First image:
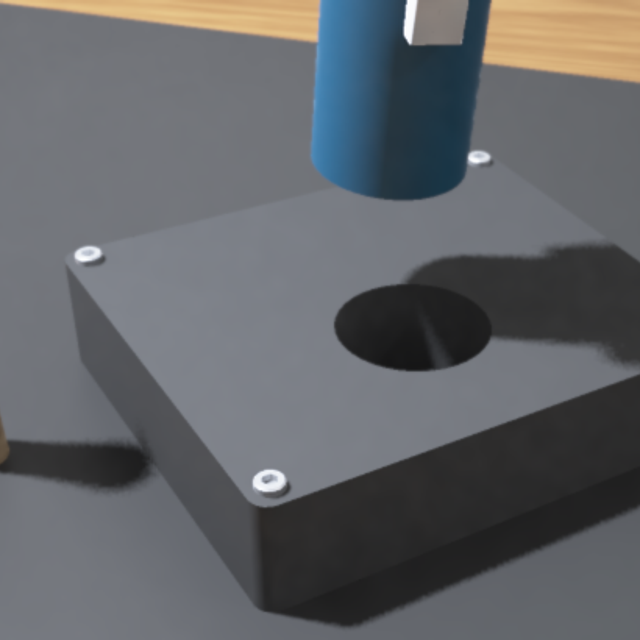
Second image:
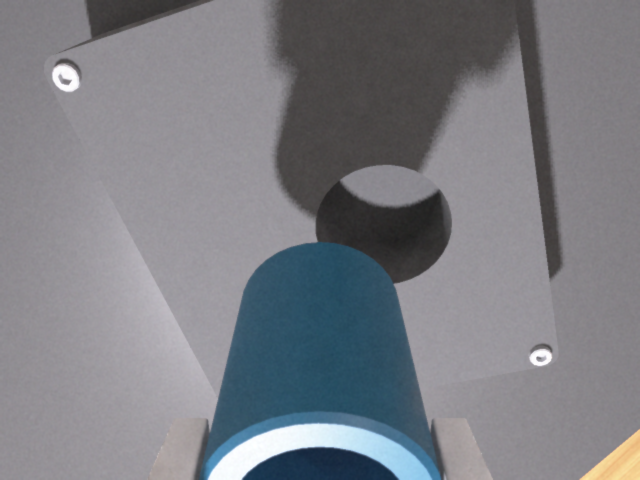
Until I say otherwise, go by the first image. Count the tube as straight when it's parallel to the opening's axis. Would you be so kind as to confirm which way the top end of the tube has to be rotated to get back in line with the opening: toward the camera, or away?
Away
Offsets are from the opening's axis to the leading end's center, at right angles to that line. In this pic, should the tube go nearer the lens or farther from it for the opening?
Nearer
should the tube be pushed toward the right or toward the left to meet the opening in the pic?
toward the right
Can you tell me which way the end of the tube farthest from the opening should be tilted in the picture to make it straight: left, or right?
Left
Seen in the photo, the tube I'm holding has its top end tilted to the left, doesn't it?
No
